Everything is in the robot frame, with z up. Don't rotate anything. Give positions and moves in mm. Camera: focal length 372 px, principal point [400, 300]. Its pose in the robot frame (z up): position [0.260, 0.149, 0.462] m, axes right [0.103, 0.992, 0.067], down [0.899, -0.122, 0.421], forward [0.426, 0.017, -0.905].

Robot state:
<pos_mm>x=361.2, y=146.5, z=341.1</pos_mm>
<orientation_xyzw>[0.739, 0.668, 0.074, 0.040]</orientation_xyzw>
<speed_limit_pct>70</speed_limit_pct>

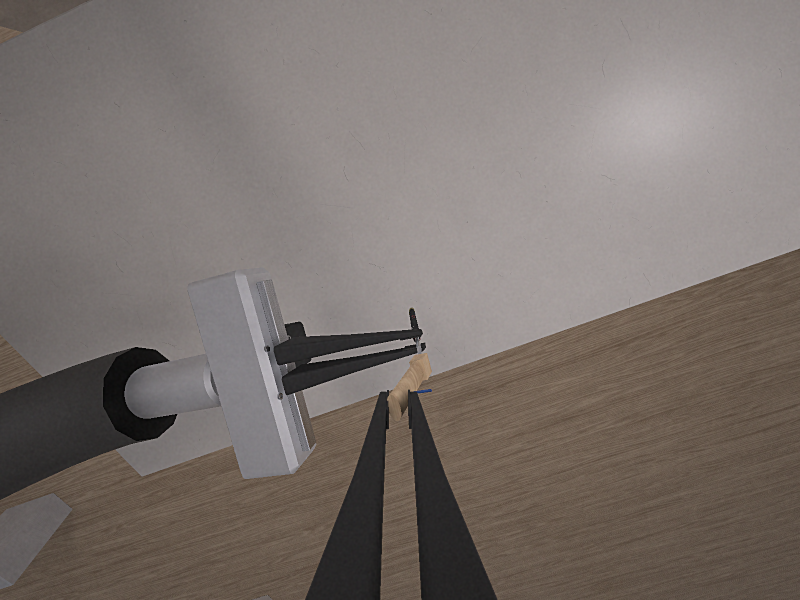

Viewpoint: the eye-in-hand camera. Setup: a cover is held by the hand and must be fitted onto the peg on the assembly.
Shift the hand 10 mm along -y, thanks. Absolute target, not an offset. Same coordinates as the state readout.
x=361.2, y=136.5, z=341.1
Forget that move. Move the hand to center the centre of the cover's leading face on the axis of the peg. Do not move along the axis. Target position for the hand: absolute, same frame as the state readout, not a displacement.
x=362.2, y=146.0, z=341.4
